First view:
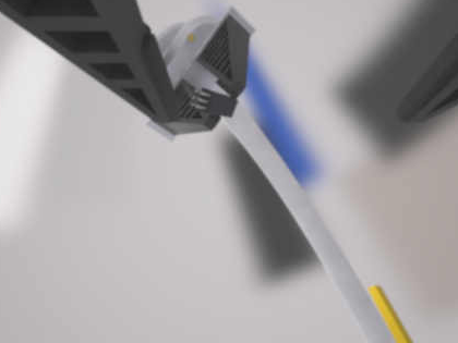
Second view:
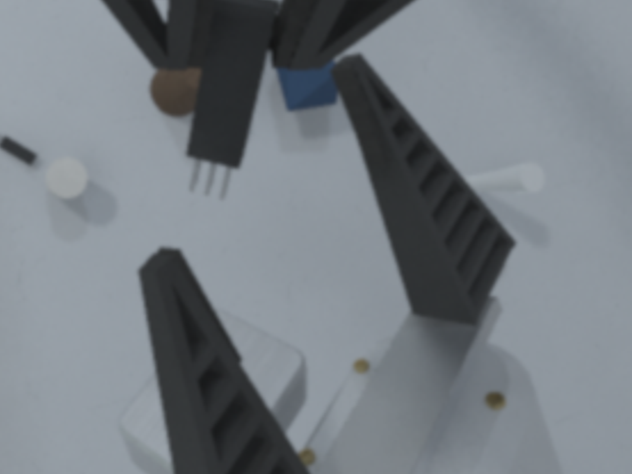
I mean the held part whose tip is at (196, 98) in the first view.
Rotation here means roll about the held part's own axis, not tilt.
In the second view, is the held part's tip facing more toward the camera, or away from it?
Away

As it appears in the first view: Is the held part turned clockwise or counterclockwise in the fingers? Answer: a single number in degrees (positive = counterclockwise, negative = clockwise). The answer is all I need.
16

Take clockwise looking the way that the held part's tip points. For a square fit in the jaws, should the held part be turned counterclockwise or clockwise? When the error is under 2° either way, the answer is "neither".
Counterclockwise

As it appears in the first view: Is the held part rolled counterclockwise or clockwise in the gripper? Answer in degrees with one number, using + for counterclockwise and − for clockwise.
16
